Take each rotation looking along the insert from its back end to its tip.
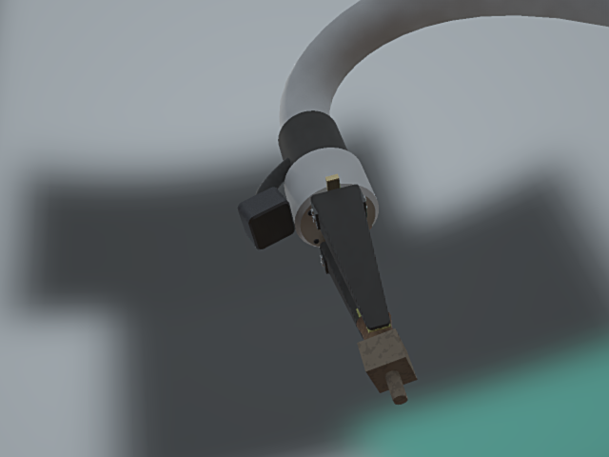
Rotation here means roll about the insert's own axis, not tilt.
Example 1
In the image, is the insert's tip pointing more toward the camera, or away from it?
toward
